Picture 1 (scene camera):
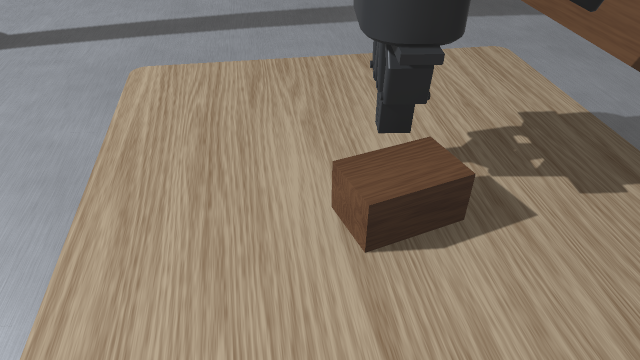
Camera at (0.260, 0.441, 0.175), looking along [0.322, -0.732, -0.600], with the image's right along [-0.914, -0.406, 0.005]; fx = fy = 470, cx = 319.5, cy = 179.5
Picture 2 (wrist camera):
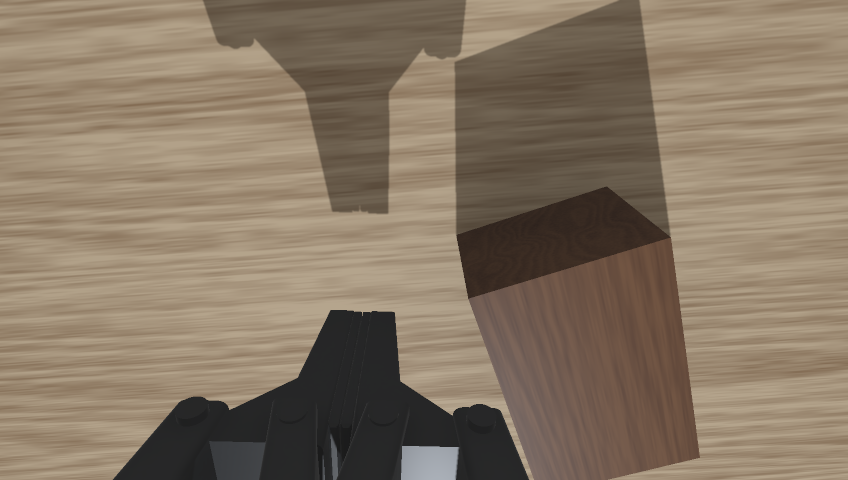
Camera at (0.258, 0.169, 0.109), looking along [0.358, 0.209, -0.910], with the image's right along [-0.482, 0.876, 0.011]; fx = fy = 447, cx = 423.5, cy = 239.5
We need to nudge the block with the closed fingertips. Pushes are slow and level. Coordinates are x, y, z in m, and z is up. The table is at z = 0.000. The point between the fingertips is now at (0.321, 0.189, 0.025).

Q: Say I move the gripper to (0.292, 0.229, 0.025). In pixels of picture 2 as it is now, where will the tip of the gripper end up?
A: (576, 322)

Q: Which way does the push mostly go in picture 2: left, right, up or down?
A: right

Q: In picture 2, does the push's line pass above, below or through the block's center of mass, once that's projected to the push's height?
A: Above it

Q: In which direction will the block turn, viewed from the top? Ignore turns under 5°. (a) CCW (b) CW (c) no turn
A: b

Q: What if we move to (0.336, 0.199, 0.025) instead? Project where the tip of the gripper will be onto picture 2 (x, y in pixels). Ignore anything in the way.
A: (373, 404)

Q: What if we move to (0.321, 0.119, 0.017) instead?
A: (71, 197)
